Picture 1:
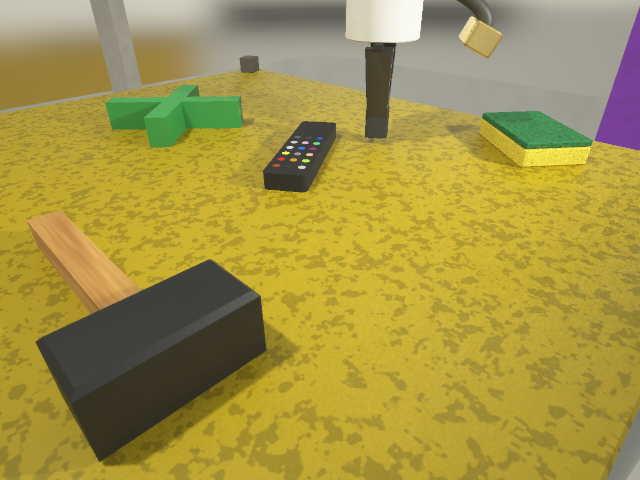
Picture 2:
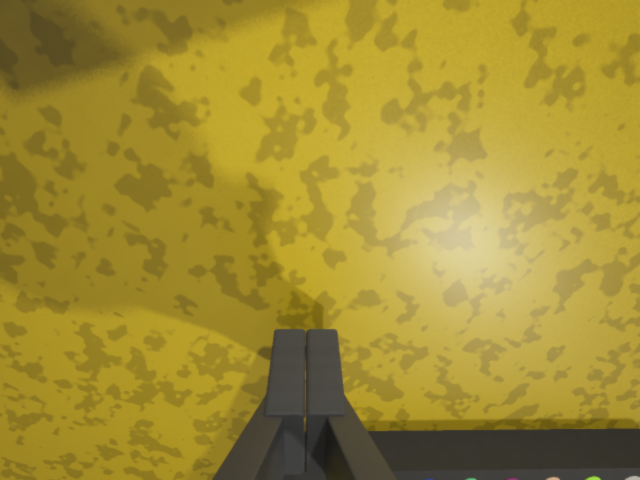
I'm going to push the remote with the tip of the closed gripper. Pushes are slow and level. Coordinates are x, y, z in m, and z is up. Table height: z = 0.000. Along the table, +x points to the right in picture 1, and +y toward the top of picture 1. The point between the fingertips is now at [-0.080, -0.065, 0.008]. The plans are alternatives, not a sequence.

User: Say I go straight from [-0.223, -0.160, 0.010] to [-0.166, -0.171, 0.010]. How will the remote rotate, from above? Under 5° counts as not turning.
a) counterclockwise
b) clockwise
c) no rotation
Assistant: a

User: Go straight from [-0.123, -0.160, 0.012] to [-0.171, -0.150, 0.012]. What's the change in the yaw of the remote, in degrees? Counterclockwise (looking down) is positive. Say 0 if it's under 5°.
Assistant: -24

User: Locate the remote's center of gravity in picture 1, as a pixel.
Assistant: [304, 151]

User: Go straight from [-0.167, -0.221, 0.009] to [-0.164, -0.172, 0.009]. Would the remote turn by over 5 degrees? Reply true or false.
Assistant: false

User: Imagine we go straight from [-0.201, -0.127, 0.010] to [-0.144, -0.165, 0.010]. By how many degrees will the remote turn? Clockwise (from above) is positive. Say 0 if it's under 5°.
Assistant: -36

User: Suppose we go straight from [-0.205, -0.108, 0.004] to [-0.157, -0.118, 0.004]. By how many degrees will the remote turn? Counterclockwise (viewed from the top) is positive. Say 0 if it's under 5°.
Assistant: 0
